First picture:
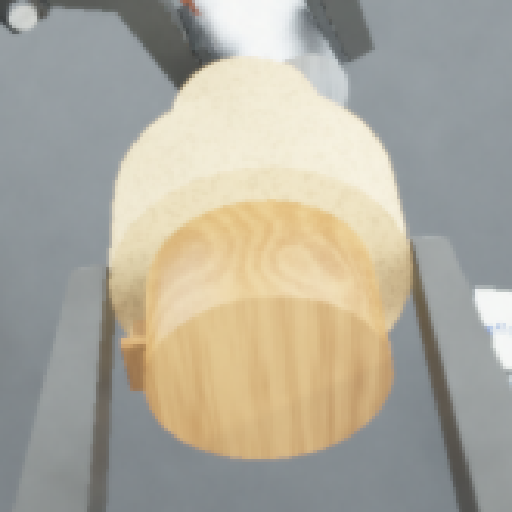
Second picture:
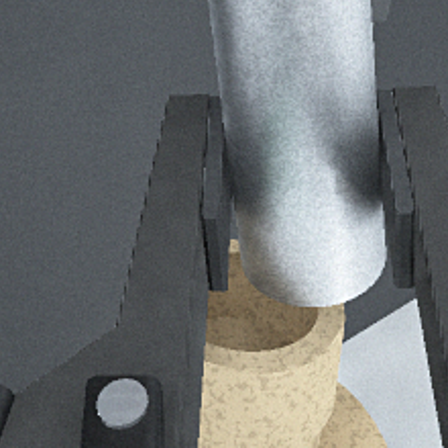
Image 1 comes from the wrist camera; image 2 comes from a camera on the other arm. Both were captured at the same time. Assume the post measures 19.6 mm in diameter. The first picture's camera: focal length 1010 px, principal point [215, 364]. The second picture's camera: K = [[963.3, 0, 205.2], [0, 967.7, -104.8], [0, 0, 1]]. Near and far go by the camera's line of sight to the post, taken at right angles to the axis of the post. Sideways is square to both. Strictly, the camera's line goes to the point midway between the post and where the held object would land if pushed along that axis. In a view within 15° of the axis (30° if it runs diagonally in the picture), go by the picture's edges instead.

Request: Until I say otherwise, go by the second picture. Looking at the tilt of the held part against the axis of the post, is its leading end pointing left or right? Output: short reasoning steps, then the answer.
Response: Leading end at [242, 298]
20 mm back along its center line: [229, 424]
If it were straight, that would be at [256, 409]
The difference has a component of 27.3 px left
At about 7.15 px/mm, that's 27.3 / 7.15 = 3.8 mm
Its rear end leans asin(3.8 / 20) = 11° that way, so its leading end points right
Answer: Right
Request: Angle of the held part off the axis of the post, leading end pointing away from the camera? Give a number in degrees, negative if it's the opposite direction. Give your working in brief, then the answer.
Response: Leading end at [242, 298]
20 mm back along its center line: [229, 424]
If it were straight, that would be at [256, 409]
The difference has a component of 15.4 px toward the camera
At about 6.17 px/mm, that's 15.4 / 6.17 = 2.5 mm
Its rear end leans asin(2.5 / 20) = 7° that way, so its leading end points away from the camera
Answer: 7
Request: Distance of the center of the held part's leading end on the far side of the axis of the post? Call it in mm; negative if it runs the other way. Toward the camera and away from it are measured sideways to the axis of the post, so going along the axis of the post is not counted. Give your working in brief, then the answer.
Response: The second picture: leading end at [242, 298], post at [312, 252]
The first picture: leading end at [246, 122], post at [297, 101]
Let g be the gap along the axis, d the offset away from the second picture's camera, and s the offset to the right in the second picture
s ≈ -10.1 mm
In the second picture it looks 5.1 mm out along the axis: 0.75 g - 0.66 d - 0.03 s = 5.1
In the first picture it looks -1.1 mm out along the axis: 0.65 g + 0.76 d + 0.04 s = -1.1
Solving: g = 3.2 mm, d = -3.6 mm
Answer: -3.6
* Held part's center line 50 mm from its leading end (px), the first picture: [263, 318]
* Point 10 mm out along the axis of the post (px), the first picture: [314, 133]
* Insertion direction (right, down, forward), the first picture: [-0.25, -0.75, 0.61]
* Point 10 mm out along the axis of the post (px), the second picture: [317, 310]
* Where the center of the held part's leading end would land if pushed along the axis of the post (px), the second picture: [239, 279]
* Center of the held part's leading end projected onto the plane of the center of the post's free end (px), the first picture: [242, 111]
